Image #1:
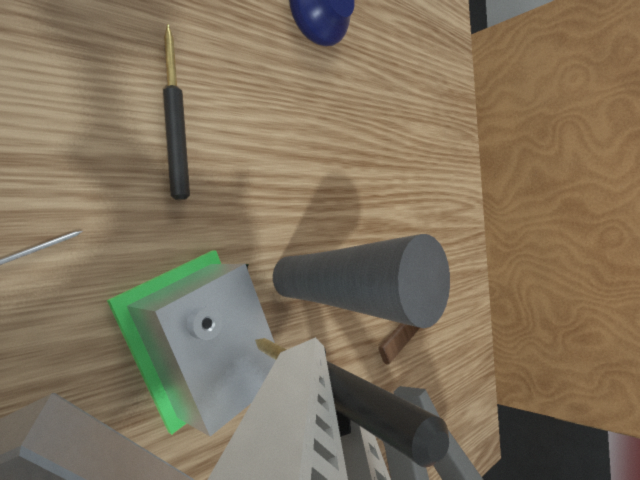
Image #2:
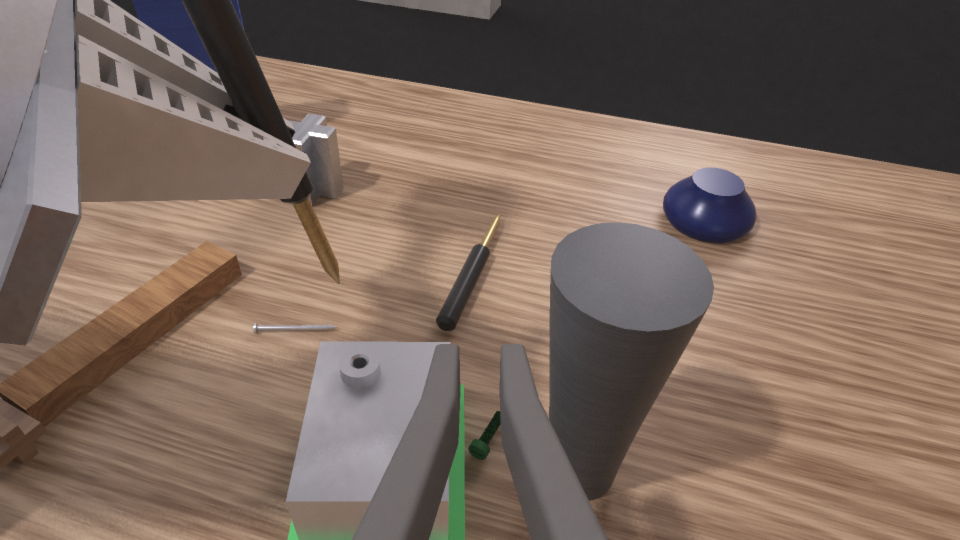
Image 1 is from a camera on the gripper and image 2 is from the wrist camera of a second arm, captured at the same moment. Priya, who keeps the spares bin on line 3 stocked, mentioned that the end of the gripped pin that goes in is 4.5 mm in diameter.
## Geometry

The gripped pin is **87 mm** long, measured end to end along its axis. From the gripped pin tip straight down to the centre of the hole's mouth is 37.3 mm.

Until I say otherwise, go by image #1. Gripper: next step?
Tilt the gripped pin's rear end 7° up in the image and 11° farther from the camera, pivoting on its tip. Move the gripped pin 2.5 mm up in the image and 1.2 mm farther from the camera. Then slide it straight in.
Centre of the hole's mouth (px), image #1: [208, 323]
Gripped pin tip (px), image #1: [255, 340]
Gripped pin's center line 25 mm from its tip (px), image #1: [286, 358]
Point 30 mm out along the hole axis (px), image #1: [248, 331]
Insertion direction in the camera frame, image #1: [-0.69, 0.04, 0.72]
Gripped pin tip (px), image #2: [338, 283]
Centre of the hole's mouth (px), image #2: [359, 361]
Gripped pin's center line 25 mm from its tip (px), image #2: [307, 216]
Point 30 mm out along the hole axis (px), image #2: [350, 298]
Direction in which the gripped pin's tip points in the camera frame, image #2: [0.20, 0.74, 0.64]
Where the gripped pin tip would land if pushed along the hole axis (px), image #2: [351, 363]
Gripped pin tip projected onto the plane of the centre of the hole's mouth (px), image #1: [204, 329]
